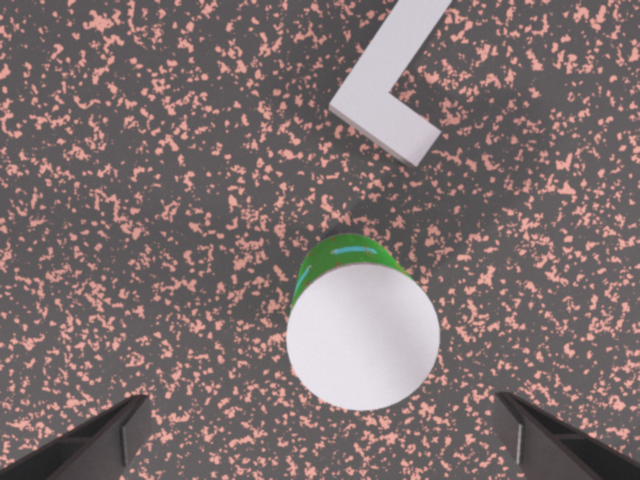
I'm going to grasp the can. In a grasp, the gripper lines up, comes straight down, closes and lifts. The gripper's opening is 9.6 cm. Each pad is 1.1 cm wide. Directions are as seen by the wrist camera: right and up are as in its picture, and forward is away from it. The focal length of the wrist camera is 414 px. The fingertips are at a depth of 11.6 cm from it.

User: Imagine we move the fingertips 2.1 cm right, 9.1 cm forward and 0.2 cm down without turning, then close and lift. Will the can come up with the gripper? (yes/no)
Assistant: yes
